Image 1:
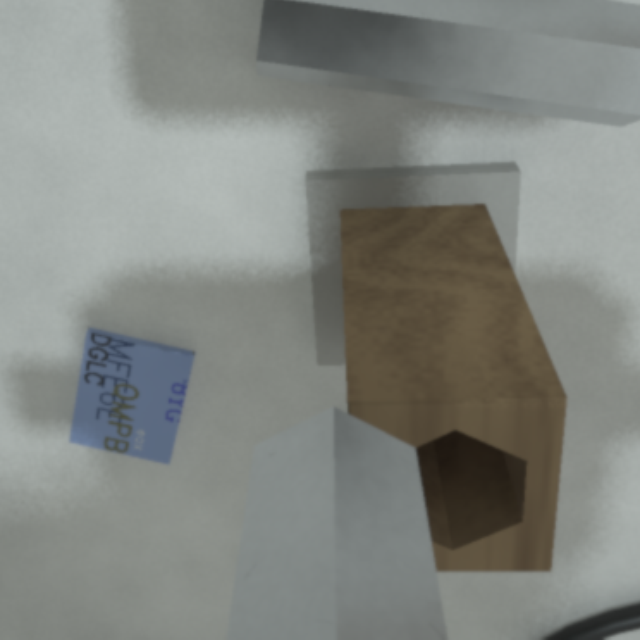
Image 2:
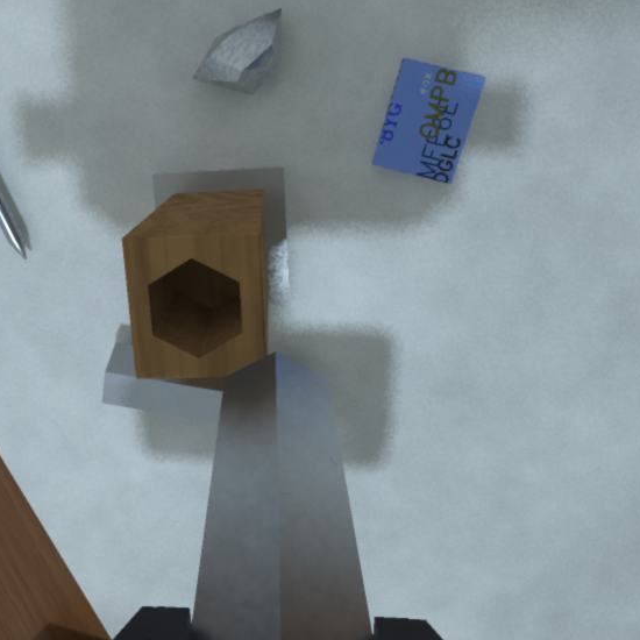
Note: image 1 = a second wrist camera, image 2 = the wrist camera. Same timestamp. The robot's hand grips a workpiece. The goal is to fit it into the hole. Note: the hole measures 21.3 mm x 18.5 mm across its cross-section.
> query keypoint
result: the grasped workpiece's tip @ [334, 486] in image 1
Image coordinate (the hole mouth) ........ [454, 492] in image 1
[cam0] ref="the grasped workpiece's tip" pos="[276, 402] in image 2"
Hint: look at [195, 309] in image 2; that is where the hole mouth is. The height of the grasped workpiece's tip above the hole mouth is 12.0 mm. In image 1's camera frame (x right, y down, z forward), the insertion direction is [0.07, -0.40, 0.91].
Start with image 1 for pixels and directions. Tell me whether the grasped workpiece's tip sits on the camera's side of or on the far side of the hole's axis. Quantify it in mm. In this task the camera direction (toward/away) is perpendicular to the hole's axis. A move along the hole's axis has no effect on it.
camera's side, 14.4 mm
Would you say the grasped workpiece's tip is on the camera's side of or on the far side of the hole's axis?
camera's side
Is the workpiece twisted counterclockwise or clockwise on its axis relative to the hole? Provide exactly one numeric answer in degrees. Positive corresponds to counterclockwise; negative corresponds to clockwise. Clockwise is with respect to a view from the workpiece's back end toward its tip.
-2
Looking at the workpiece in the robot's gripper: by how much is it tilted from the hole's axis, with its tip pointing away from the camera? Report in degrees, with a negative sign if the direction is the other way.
7
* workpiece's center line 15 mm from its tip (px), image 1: [335, 588]
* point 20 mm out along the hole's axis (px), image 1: [481, 632]
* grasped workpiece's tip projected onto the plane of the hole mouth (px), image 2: [275, 368]
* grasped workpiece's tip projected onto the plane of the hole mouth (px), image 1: [333, 415]
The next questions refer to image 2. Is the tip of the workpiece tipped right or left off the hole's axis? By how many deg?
left, 1°
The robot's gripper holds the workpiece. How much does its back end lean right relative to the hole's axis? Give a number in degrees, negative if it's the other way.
1
